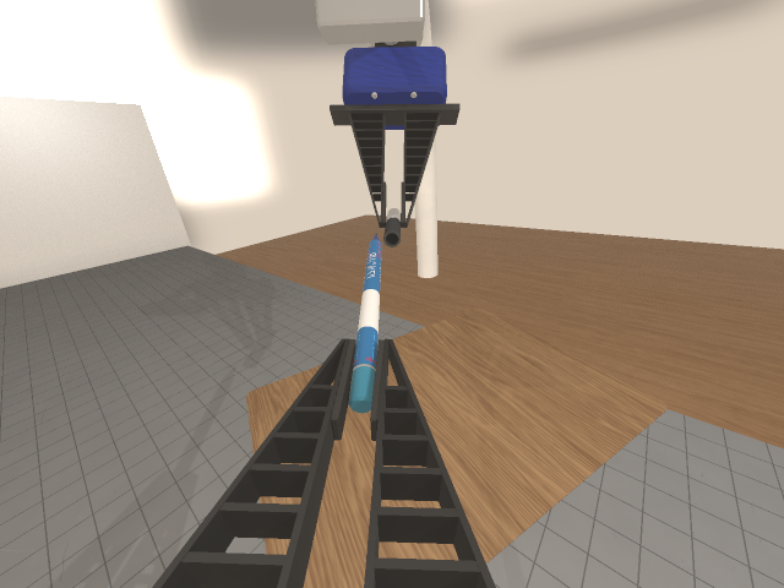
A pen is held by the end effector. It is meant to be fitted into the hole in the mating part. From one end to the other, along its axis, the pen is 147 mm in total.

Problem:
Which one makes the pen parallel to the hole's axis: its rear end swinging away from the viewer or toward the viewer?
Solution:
toward
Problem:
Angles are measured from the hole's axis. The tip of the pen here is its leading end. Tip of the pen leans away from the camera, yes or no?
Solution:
No
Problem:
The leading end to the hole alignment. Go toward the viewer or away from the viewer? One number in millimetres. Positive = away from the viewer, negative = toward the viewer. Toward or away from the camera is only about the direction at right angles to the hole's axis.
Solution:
2
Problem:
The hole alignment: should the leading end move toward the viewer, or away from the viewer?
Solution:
away
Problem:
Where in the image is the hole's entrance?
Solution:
(392, 239)
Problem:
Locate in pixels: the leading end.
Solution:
(376, 233)
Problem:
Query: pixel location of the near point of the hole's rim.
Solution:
(393, 233)
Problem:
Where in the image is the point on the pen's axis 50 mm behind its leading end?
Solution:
(373, 266)
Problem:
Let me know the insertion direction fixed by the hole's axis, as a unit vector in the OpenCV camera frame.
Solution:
[0.03, -0.49, 0.87]
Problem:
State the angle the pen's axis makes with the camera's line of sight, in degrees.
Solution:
23°
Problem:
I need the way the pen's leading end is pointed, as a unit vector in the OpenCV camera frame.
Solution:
[-0.01, -0.56, 0.83]
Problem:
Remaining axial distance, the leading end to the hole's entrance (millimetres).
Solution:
Hard to tell at this size: about 0 to 8 mm. A closer look would help.
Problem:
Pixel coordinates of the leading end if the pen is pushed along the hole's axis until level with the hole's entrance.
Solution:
(376, 233)
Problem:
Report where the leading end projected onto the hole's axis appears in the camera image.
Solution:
(392, 239)
